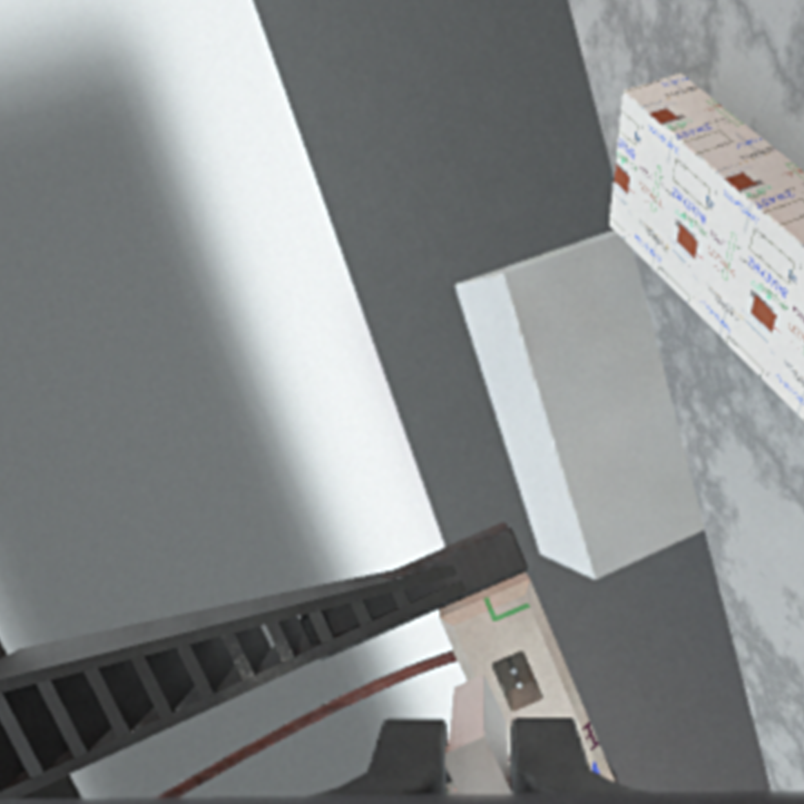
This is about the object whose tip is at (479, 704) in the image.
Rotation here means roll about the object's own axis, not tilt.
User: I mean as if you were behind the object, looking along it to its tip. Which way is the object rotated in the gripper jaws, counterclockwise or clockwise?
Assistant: Counterclockwise
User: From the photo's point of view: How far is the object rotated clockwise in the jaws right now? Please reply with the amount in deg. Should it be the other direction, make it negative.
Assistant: -24
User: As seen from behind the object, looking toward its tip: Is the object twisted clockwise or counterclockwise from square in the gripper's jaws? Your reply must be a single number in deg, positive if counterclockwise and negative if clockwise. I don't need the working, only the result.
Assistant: 24
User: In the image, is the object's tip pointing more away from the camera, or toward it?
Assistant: Away
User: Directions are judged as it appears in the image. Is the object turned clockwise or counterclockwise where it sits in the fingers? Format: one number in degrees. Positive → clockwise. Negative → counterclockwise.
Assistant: -24
